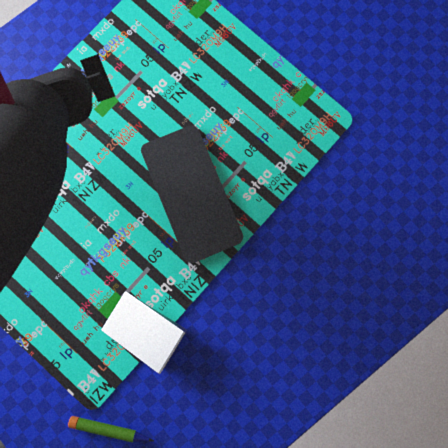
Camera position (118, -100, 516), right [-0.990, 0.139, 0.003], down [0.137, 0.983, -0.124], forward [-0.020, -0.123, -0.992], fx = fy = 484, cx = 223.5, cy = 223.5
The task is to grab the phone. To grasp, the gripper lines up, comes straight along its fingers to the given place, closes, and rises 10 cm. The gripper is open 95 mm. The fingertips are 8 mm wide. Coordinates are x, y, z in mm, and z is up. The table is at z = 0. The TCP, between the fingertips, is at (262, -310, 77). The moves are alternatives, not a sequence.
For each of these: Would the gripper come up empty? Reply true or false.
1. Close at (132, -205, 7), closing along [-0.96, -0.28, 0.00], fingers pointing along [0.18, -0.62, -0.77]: false
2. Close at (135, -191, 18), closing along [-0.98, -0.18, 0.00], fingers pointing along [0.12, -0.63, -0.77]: true
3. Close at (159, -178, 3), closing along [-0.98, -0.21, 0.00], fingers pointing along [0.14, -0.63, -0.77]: true
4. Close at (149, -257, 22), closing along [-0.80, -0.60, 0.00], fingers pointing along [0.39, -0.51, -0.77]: true
